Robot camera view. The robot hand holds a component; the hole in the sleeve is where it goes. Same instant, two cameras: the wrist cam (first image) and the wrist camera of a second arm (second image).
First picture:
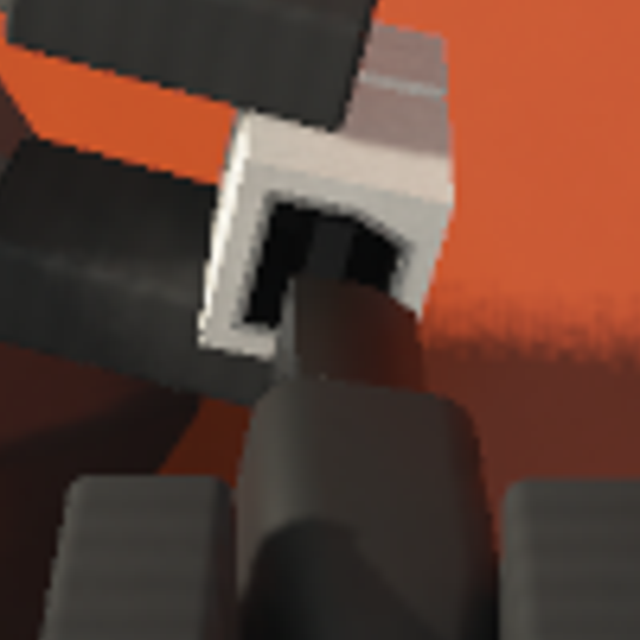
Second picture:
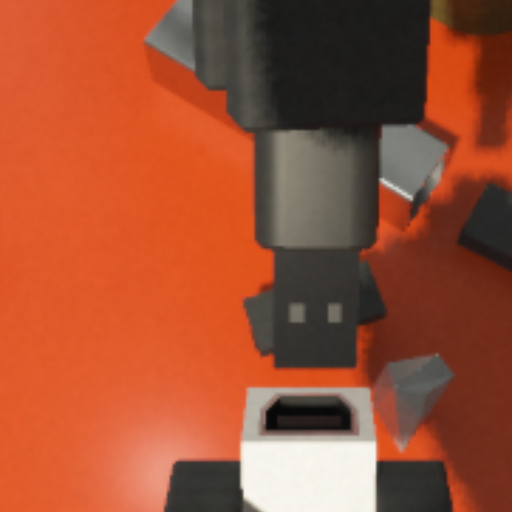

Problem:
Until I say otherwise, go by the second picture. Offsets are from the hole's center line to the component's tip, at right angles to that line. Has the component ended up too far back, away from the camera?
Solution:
Yes
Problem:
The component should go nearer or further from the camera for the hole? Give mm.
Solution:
Nearer, 1.2 mm.
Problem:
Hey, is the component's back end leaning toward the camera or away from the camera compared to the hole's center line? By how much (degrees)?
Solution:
away, 4°
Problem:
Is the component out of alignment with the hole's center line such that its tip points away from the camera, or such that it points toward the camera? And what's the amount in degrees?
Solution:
toward, 4°
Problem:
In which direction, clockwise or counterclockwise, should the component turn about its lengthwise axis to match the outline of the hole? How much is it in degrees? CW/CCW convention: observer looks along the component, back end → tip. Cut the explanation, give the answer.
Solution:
clockwise, 2°
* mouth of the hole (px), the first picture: [324, 275]
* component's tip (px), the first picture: [341, 339]
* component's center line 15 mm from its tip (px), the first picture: [356, 502]
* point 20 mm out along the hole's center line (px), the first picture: [315, 477]
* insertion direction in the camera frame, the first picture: [0.00, -0.55, 0.83]
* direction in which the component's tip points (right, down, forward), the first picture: [-0.06, -0.57, 0.82]
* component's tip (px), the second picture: [313, 357]
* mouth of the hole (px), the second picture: [308, 413]
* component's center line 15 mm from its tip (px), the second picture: [315, 206]
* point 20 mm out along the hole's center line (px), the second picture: [308, 220]
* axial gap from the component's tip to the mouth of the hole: 5.7 mm
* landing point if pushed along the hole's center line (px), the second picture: [313, 408]
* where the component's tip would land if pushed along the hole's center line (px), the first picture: [343, 287]
